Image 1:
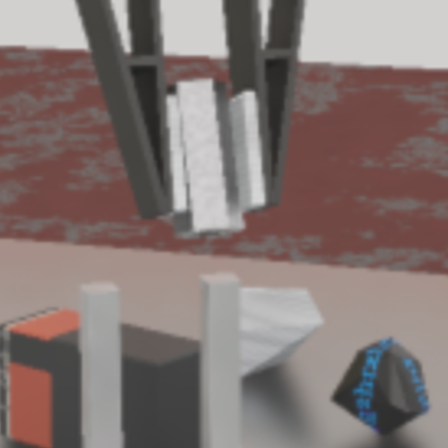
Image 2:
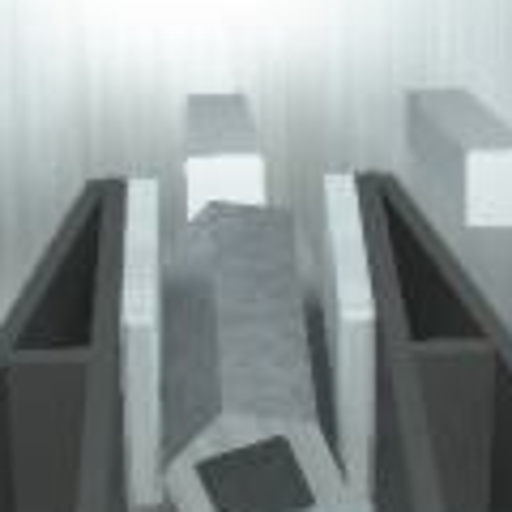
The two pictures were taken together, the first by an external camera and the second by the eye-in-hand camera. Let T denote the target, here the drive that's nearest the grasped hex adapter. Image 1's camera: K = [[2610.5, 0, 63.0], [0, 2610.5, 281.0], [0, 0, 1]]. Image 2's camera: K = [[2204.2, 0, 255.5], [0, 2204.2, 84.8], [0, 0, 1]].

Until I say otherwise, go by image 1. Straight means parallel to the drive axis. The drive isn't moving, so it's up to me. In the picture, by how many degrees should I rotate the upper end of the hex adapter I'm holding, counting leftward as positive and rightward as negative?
-6.3°

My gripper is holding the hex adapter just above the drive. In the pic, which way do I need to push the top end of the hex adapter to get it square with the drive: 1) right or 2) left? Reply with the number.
1

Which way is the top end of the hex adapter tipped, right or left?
It's tipped left.

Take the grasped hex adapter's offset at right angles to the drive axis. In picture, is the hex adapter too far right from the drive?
No

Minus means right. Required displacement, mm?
-2.0 mm

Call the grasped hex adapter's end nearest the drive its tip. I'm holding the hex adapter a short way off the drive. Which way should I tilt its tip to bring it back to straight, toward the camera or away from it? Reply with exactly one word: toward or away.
away

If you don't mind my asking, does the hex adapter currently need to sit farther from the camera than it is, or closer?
closer

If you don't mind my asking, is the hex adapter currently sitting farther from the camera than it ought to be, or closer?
farther
